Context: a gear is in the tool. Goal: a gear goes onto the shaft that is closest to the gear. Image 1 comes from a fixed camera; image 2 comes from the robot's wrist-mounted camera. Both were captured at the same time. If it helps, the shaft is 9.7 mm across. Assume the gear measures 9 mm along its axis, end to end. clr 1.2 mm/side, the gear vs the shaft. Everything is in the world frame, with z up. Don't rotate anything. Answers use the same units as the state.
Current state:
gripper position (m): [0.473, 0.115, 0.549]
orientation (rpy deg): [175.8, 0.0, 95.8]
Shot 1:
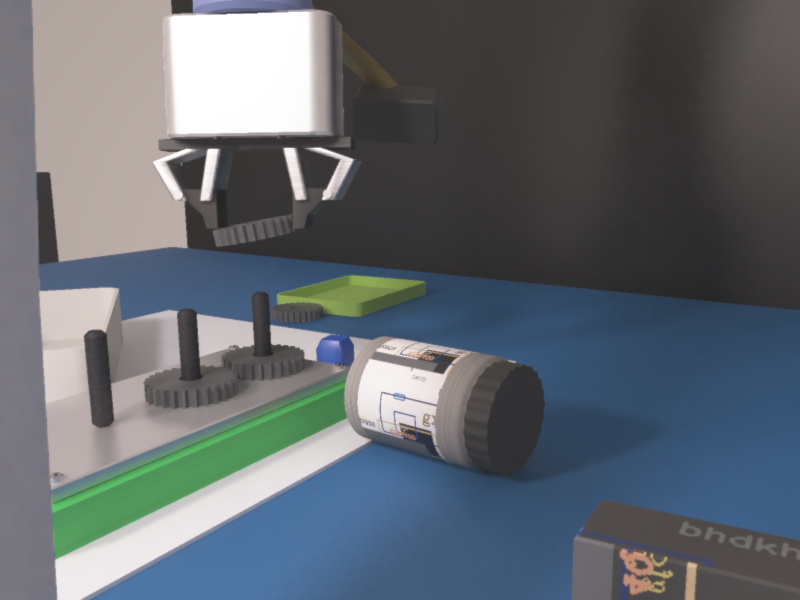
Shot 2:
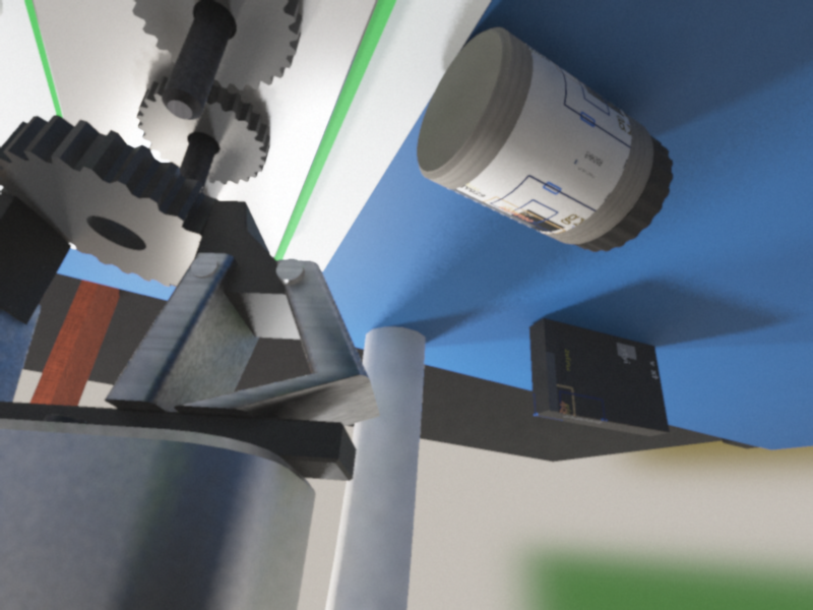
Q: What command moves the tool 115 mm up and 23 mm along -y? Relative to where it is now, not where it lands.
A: [0.000, -0.023, 0.115]
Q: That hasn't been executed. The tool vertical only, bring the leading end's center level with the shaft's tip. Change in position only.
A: [0.000, 0.000, -0.030]
